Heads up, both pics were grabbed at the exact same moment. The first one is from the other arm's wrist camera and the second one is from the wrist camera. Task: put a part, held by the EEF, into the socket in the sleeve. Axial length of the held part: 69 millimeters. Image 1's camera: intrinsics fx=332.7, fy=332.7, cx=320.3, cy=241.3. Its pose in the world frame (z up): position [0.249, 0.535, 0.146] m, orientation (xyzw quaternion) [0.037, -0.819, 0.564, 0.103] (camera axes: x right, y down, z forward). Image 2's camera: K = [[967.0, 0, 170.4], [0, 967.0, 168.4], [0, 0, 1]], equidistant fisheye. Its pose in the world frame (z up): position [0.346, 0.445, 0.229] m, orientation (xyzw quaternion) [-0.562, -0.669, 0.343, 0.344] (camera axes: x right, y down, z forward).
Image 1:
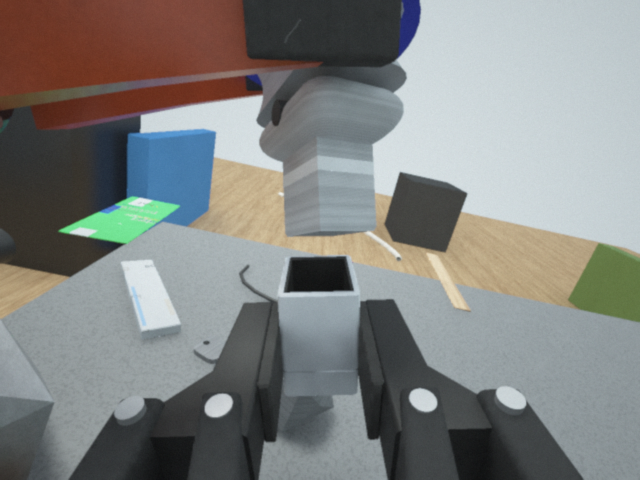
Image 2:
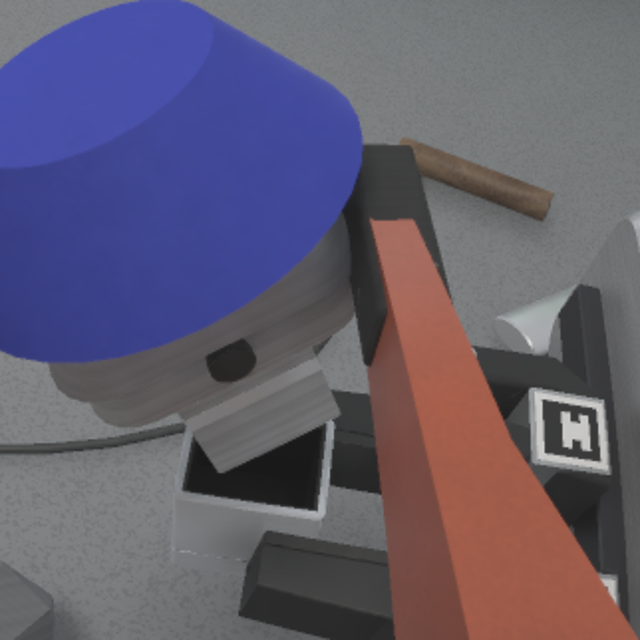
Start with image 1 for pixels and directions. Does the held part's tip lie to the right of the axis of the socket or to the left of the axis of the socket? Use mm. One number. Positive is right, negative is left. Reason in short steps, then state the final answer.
Tip at (327,233), socket at (318,272)
Gap along the axis ≈ 10.8 mm
Pushed straight in, it lands at (328,272)
Its miss has a component of 9.9 px right
Scale that way ≈ 3.72 px/mm
Offset = 9.9 / 3.72 = 2.7 mm
=> 2.7
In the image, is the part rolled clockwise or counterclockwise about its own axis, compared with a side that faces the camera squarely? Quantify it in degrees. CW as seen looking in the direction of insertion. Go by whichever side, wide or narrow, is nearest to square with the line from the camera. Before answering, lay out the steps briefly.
Across its tip, its midline runs from (302,234) to (351,233)
Square to the camera, that would run from (299,235) to (356,232)
So it's rolled about 29° counterclockwise
=> 29° counterclockwise
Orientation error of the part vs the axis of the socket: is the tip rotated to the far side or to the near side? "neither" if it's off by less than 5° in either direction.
near side
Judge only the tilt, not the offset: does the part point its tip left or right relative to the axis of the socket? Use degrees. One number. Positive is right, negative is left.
1
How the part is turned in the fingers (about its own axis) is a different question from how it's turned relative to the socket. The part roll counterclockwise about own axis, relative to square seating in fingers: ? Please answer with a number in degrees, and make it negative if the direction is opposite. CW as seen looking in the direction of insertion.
16
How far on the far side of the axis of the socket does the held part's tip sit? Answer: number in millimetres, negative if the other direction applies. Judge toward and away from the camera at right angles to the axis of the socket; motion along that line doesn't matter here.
-0.1
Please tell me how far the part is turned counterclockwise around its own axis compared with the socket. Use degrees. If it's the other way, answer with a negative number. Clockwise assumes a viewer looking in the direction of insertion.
28
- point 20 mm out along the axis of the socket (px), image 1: (316,198)
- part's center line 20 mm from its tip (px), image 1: (324,157)
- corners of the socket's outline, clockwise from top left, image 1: (291,258), (344,256), (351,290), (286,291)
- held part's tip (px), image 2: (265,410)
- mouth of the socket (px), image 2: (256,457)
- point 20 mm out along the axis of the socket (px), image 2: (268,394)
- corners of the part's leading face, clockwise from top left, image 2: (196,404), (304,351), (338,416), (223,472)
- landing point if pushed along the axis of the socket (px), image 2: (259,443)
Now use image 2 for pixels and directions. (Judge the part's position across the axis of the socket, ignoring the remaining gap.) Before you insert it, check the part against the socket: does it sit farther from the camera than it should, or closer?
Farther
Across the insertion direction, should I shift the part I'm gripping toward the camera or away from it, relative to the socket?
I should shift it toward the camera.
